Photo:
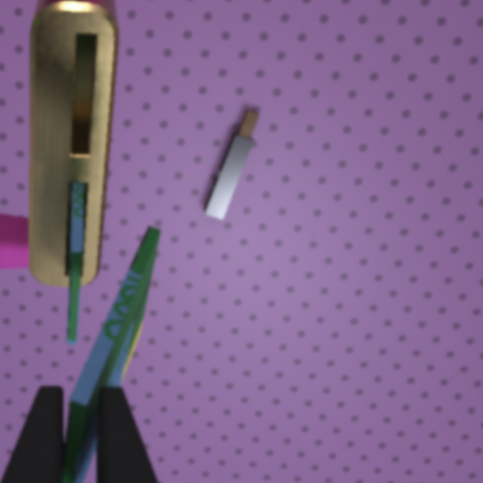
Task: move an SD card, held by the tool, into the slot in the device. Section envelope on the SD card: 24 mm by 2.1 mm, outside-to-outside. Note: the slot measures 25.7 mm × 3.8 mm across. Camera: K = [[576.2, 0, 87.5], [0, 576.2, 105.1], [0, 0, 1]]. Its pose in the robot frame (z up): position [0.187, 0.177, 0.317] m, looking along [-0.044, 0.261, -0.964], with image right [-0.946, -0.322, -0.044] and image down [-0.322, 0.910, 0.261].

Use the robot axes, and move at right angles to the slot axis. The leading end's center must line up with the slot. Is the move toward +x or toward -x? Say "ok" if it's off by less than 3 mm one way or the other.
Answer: +x

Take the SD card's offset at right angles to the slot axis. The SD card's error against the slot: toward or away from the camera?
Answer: Away

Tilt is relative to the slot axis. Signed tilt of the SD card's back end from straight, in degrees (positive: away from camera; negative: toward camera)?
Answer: -2°

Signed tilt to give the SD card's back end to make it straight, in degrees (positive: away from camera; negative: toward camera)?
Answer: +2°

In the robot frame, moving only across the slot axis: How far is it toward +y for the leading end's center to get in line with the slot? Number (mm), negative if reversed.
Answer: -16.5

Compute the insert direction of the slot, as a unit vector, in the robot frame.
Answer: [0.11, -0.19, -0.97]

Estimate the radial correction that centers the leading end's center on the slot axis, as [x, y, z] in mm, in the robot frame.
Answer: [16.3, -16.5, 5.1]

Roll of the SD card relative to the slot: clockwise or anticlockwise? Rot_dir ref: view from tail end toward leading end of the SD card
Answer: Clockwise

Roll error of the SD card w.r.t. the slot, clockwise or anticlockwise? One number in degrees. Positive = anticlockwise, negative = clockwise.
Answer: -3

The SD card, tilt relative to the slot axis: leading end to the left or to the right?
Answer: Right
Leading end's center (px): (144, 281)
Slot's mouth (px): (83, 98)
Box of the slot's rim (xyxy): [70, 33, 97, 156]
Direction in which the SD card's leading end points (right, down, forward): [0.36, -0.43, 0.83]
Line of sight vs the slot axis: 27 degrees
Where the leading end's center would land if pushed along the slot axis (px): (134, 190)
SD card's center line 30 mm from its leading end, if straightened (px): (165, 464)
